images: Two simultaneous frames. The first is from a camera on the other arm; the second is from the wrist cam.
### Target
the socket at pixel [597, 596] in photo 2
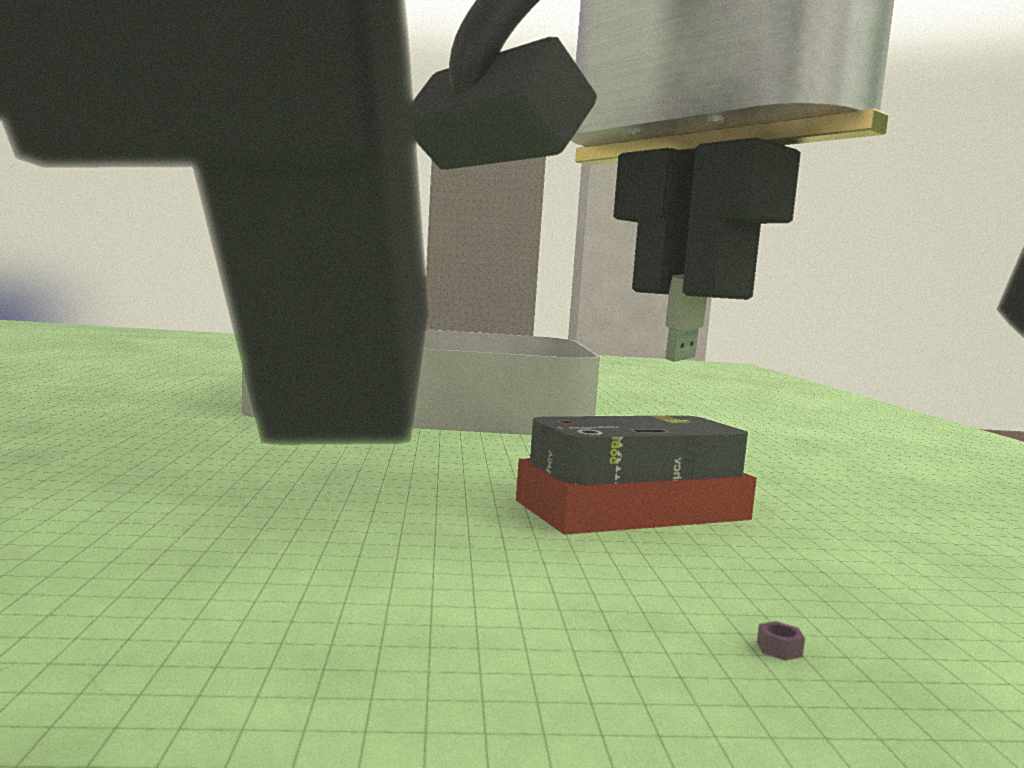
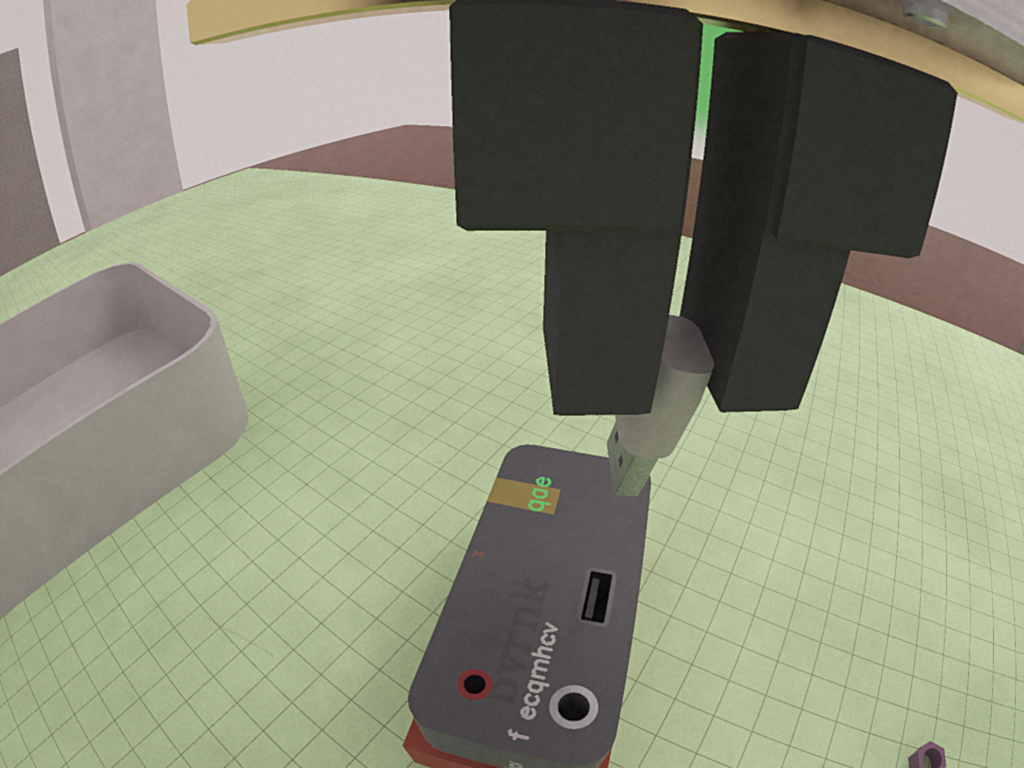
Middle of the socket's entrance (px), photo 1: [649, 430]
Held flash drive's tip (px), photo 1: [680, 358]
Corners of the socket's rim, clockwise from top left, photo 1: [631, 429], [659, 429], [667, 432], [638, 432]
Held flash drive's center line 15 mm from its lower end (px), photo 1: [685, 318]
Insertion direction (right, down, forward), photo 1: [-0.07, 0.99, 0.15]
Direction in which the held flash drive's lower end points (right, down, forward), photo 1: [-0.04, 0.94, 0.34]
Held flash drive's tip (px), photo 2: [621, 469]
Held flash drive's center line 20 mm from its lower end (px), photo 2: [658, 392]
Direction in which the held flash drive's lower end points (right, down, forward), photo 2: [-0.14, 0.71, 0.69]
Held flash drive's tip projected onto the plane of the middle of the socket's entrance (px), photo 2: [603, 555]
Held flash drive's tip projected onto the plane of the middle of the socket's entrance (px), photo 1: [673, 430]
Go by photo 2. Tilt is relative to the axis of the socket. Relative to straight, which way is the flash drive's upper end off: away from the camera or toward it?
Its upper end is off toward the camera.
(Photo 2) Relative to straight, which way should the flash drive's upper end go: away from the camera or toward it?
Its upper end should go away from the camera.
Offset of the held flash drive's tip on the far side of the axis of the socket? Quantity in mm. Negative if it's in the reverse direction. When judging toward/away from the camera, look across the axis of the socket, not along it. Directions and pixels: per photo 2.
10.8
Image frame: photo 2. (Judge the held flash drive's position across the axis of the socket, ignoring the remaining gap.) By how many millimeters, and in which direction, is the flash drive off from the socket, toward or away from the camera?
10.8 mm away from the camera
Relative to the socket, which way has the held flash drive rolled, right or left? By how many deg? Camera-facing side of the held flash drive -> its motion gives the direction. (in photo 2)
15.8 degrees right
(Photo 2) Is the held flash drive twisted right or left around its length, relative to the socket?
Right
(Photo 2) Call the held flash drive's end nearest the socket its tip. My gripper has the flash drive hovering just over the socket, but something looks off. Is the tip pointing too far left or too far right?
Too far left.
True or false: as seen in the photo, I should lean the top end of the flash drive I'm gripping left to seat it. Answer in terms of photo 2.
True
